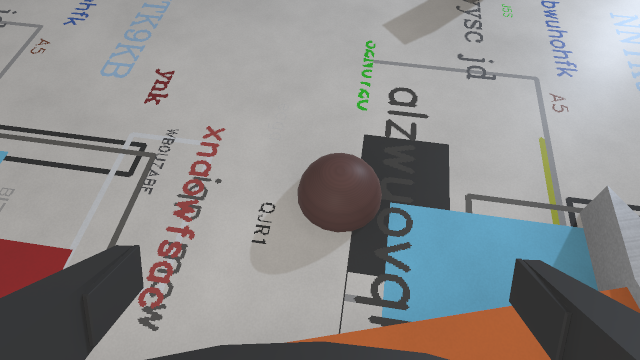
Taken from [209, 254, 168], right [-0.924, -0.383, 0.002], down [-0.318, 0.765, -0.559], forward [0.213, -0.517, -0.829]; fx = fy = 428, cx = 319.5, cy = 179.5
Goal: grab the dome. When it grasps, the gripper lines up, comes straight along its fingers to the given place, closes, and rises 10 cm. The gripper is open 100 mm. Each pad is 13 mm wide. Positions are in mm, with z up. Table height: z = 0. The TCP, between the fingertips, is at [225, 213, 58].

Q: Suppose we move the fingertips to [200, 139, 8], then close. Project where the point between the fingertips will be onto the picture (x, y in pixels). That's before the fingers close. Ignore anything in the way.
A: [438, 188]

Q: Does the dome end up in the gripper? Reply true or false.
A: false
